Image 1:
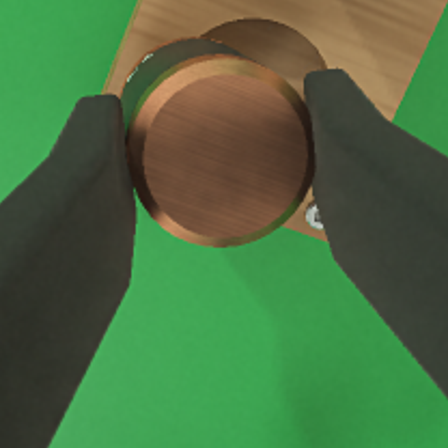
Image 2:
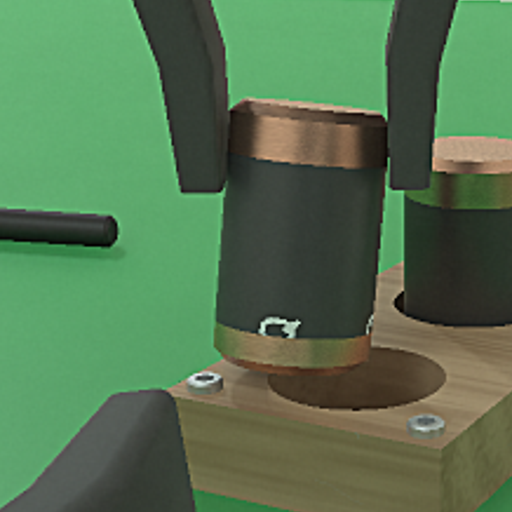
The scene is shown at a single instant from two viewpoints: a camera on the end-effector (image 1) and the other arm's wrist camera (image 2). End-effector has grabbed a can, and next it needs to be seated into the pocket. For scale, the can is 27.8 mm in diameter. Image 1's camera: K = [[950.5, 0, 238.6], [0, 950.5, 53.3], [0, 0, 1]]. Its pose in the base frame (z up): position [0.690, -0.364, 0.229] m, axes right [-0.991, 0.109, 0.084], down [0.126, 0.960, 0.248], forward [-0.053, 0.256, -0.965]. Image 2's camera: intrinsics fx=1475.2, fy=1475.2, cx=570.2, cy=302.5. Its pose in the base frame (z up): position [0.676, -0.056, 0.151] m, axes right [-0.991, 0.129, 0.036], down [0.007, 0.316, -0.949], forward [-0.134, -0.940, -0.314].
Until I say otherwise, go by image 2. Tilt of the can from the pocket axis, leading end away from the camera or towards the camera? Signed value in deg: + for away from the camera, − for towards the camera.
-8.2
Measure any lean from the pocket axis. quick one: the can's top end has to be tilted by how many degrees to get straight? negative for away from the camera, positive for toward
+8.2°
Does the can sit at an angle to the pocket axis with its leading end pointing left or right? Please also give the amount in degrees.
Left, 5.8°
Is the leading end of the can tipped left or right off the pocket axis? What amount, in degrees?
Left, 5.8°
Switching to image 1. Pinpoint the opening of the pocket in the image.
(251, 99)
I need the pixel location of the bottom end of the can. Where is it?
(190, 108)
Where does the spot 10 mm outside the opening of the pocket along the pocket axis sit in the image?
(256, 115)
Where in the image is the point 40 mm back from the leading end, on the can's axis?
(220, 149)
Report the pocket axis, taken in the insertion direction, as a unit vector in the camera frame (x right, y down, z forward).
[-0.08, -0.25, 0.97]
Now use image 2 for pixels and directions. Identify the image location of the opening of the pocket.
(357, 376)
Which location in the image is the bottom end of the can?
(291, 360)
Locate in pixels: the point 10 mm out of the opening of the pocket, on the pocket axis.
(357, 324)
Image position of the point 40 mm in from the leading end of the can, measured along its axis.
(309, 138)
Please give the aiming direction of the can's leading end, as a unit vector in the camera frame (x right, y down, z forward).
[-0.11, 0.98, 0.16]
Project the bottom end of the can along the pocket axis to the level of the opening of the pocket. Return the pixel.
(291, 376)
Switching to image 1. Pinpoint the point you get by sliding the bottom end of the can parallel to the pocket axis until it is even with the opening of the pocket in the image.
(190, 104)
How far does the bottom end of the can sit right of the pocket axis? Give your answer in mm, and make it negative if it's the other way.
-11.7
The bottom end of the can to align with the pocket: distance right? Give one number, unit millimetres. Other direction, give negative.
11.7
